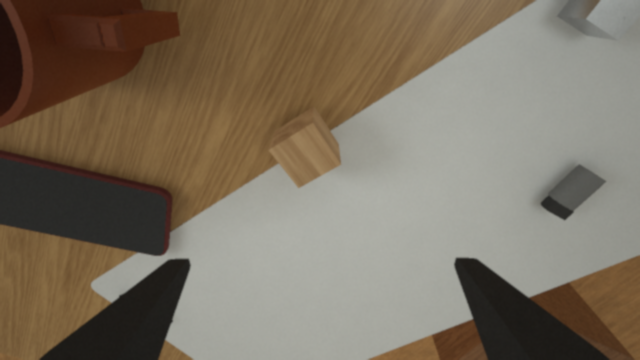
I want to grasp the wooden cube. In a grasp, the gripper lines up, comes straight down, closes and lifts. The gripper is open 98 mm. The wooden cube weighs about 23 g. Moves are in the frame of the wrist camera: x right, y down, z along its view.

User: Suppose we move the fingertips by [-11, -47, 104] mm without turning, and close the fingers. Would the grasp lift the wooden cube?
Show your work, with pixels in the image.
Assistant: Open fingertips: [234, 156] and [376, 155]
Their height above the table: 19 mm
Way in: clear.
The fingers overlap it by 15 mm from their tips.
Width at the pads: 41 mm
Once gripped, the pads press on it about 15° from head-on.
Weight: about 23 g
Center of mass: [306, 146], 7 mm horizontally from the middle of where it's gripped
The pads can hold that.
Answer: Yes
